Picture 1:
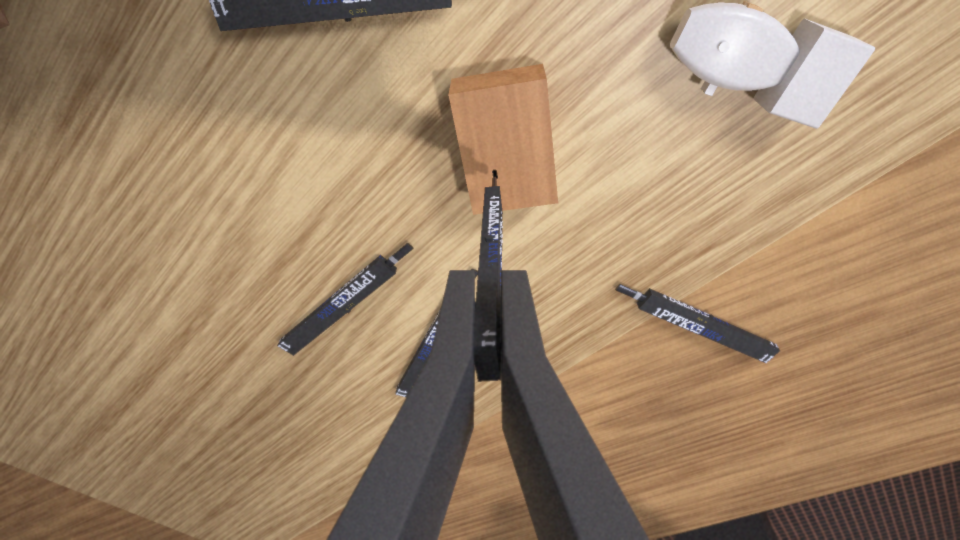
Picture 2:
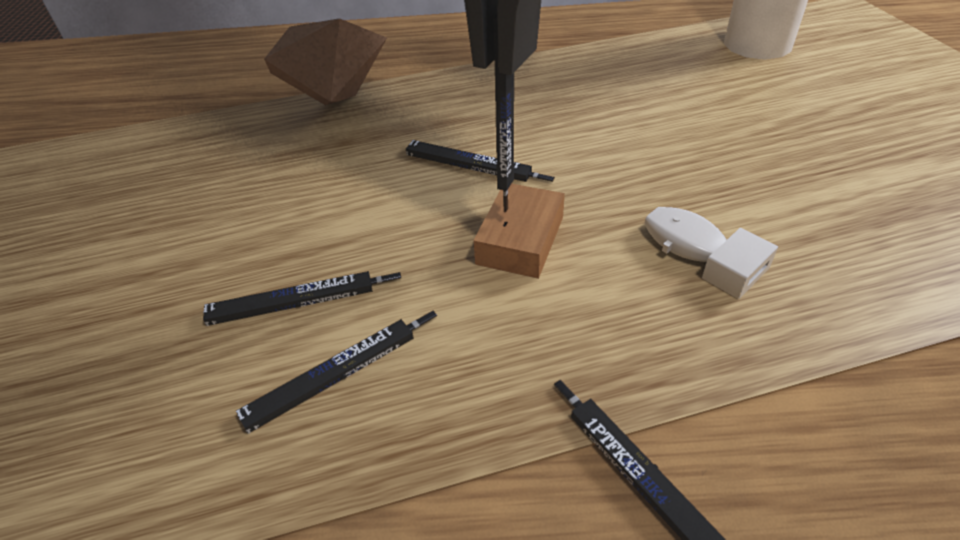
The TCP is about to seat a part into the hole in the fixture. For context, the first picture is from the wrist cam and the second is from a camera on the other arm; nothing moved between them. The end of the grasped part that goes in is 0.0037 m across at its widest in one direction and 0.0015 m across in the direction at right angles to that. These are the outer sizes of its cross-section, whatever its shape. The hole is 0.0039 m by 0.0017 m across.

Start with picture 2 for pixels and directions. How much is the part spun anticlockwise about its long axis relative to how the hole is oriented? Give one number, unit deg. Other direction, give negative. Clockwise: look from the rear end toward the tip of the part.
-2
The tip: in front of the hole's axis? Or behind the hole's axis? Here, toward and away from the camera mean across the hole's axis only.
Behind
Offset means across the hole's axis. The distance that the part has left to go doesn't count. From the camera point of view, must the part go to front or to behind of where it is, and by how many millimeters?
To front, 1 mm
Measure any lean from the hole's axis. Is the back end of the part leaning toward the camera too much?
No
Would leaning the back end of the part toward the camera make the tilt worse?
No
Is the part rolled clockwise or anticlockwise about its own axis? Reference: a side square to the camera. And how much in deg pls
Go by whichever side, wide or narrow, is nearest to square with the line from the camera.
Hard to tell from this view: probably between 45° clockwise and 1° clockwise. A closer look or another angle would help.
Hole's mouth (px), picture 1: (495, 174)
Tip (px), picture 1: (494, 181)
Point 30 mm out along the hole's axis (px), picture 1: (495, 221)
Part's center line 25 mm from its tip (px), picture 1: (493, 217)
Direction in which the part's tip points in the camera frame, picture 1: [0.04, -0.55, 0.84]
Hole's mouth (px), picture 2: (505, 224)
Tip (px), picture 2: (505, 210)
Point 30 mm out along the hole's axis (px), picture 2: (504, 170)
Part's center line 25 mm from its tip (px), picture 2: (505, 162)
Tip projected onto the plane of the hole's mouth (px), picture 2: (506, 222)
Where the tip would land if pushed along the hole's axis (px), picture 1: (494, 171)
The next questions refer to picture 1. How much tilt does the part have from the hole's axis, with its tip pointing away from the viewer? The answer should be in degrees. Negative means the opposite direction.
4
